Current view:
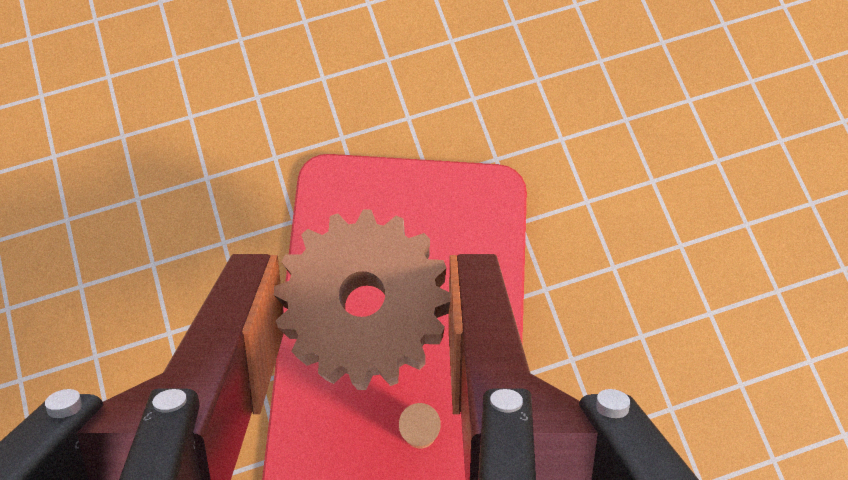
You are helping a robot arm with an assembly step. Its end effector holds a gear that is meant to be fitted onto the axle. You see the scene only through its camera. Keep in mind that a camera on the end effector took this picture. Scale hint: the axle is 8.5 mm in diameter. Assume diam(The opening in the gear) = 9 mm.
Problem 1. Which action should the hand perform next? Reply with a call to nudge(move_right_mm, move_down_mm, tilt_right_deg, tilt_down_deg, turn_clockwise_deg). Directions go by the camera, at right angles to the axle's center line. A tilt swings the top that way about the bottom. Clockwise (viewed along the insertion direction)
nudge(11.2, 24.0, 0, 0, 0)
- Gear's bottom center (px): (366, 306)
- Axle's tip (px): (419, 424)
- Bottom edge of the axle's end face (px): (419, 446)
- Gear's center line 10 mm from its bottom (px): (363, 296)
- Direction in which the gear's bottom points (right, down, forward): [0.00, 0.28, 0.96]
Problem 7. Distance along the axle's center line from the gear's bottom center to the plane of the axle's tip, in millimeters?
Hard to tell from nearly end-on: roughly 0 to 10 mm. A side view would help.
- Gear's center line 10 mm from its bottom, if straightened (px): (363, 297)
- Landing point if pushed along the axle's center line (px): (367, 308)
